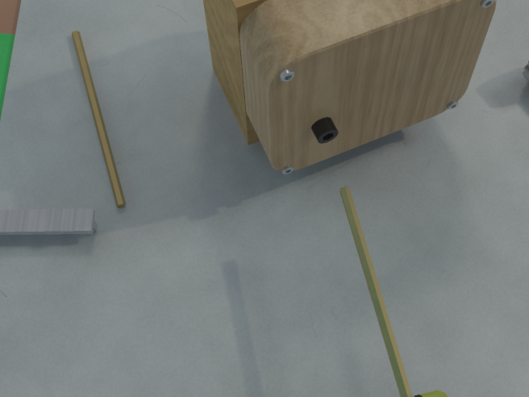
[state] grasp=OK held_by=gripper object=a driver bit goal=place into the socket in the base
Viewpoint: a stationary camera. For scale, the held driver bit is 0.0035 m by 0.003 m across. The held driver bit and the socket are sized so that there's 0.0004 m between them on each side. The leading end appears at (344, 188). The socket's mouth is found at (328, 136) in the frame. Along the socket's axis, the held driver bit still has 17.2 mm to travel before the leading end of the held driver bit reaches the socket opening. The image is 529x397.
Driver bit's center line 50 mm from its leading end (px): (390, 343)
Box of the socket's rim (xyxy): [322, 133, 333, 140]
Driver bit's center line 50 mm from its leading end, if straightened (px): (419, 334)
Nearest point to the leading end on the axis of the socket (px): (351, 181)
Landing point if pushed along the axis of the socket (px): (321, 144)
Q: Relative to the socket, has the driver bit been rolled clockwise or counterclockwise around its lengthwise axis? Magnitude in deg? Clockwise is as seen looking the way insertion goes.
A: Can't tell exactly from this view: somewhere between 23° clockwise and 20° counterclockwise. A closer look or another angle would help.
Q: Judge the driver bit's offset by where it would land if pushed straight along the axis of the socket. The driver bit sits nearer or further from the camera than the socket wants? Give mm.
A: Further, 3.0 mm.
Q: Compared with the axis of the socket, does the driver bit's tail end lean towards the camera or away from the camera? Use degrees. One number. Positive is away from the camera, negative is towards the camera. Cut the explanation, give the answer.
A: -3
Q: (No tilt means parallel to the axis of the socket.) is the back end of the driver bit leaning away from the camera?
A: no
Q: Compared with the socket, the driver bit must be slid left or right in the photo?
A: Right
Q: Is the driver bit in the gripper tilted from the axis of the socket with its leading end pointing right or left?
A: Right
